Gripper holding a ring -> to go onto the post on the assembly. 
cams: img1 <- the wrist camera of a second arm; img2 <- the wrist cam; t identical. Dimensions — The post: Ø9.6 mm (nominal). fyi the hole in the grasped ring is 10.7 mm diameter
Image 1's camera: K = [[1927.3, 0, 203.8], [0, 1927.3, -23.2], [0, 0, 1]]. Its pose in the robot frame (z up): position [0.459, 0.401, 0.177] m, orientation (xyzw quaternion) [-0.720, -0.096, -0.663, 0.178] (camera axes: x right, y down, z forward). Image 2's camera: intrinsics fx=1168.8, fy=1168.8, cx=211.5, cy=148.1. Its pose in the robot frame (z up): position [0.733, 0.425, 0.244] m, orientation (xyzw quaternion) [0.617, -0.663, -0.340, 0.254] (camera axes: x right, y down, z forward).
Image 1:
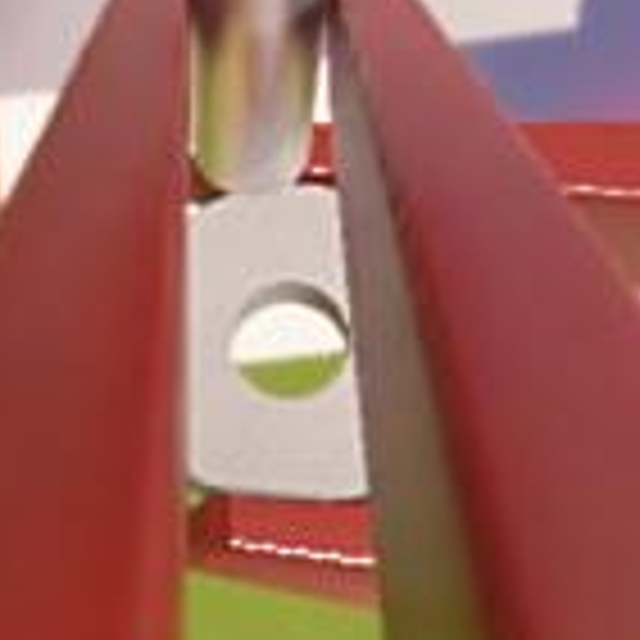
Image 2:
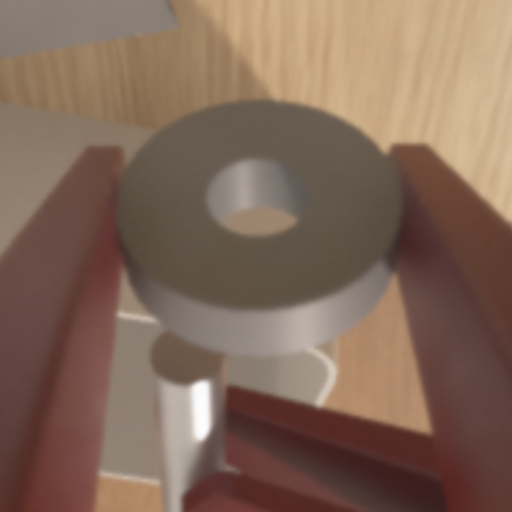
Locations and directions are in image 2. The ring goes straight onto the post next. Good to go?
Not yet. Swing the ring's rear end 2 deg to the right, pivoting on its leading end. Move the ring 9 mm to the left and 4 mm further from the camera. Then guide it straight on.
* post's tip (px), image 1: [251, 140]
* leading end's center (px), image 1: [290, 339]
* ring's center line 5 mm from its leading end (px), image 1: [289, 353]
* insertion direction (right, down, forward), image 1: [0.00, -0.47, -0.89]
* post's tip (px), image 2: [187, 354]
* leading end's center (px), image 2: [259, 243]
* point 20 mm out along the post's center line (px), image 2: [182, 249]
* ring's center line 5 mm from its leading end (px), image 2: [258, 212]
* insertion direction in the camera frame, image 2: [0.01, 0.72, 0.69]
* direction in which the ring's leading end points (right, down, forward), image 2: [0.05, 0.70, 0.71]
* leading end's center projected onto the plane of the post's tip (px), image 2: [256, 379]
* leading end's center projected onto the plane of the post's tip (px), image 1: [302, 242]
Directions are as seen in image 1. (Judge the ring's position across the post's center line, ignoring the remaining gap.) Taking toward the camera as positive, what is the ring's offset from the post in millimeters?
8 mm
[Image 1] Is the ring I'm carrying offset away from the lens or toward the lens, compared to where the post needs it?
It's offset toward the lens.
